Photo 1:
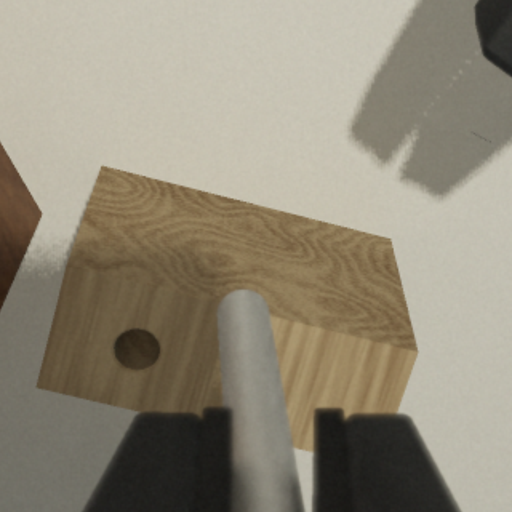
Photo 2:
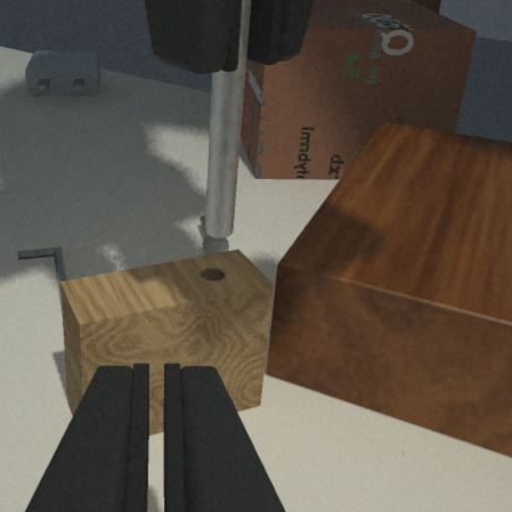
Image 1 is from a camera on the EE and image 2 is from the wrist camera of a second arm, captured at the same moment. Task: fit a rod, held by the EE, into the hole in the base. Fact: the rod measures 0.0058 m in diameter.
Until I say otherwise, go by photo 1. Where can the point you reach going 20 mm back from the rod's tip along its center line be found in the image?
[252, 391]
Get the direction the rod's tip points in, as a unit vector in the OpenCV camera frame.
[-0.08, -0.24, 0.97]
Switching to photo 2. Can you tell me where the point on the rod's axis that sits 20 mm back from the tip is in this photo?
[224, 143]
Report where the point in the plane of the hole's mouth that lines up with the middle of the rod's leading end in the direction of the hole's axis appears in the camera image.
[213, 328]
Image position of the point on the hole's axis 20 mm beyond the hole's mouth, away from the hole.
[216, 201]
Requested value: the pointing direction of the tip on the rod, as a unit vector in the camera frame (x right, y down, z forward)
[-0.01, 0.85, 0.53]
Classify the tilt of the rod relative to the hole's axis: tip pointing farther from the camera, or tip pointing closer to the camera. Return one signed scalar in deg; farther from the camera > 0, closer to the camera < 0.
6
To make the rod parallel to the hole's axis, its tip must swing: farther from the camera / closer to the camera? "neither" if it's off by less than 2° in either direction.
closer
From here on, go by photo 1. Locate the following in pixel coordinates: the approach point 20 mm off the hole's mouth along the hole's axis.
[120, 431]
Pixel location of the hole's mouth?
[136, 350]
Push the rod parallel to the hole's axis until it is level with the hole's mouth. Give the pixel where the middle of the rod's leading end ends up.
[245, 228]
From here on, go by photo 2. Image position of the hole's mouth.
[212, 273]
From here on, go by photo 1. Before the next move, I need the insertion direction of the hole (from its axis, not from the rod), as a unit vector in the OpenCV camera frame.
[-0.02, -0.31, 0.95]
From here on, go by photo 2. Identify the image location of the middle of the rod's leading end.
[218, 232]
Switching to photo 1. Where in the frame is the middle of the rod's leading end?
[242, 312]
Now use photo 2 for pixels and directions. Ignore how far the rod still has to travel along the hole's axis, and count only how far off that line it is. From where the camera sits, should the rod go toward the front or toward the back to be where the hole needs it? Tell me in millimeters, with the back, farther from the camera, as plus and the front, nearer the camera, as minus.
+23.0 mm
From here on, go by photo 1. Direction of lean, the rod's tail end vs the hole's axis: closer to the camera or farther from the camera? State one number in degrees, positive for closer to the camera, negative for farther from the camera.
5
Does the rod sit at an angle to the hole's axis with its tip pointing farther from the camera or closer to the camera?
farther
